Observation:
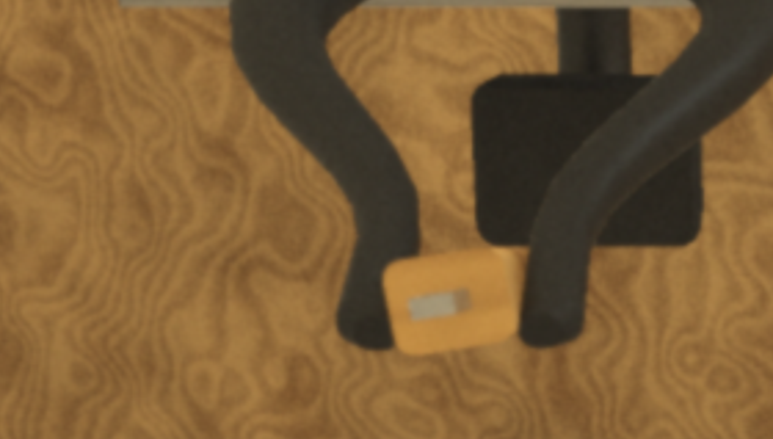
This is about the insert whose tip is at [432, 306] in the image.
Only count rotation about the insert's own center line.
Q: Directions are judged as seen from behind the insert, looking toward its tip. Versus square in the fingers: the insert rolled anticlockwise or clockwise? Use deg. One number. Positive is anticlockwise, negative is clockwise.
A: -8.4
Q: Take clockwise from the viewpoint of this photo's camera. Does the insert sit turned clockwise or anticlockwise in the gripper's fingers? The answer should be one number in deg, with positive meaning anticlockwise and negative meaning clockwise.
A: 8.4
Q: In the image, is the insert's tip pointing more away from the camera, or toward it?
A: toward
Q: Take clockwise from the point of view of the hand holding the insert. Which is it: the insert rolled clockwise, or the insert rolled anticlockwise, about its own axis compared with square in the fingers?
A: clockwise
